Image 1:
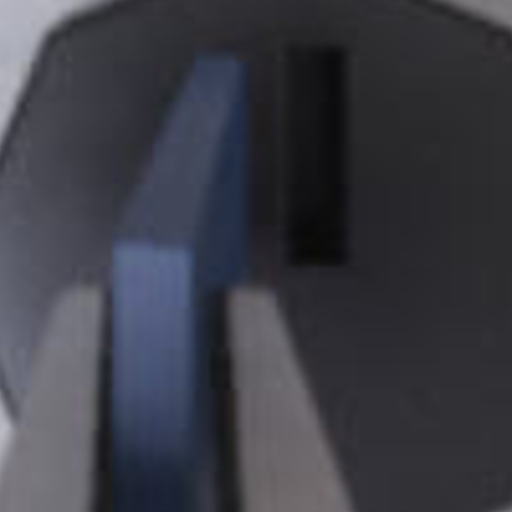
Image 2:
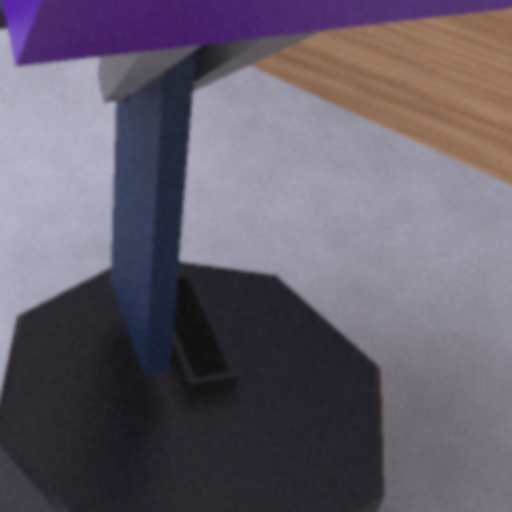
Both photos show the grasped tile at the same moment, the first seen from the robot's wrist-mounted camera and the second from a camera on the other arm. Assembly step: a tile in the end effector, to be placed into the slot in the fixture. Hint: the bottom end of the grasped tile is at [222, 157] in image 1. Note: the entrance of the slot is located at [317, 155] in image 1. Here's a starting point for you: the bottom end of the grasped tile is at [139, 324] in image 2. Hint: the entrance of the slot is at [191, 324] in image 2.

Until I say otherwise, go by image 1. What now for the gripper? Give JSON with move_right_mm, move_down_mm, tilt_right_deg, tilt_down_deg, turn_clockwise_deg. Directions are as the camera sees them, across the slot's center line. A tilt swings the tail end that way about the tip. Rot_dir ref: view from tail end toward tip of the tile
{"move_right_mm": 11.8, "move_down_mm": 0.1, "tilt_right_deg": 5, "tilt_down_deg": -4, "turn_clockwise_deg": 0}
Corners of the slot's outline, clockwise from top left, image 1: [286, 45], [346, 45], [347, 266], [287, 266]
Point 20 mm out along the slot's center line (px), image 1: [333, 181]
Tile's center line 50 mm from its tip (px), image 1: [193, 270]
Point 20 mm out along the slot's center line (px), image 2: [203, 259]
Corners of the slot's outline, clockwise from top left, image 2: [155, 280], [187, 275], [229, 370], [195, 376]
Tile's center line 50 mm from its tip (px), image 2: [148, 163]
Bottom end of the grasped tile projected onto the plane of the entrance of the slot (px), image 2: [138, 332]
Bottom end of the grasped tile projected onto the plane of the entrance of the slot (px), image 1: [221, 154]
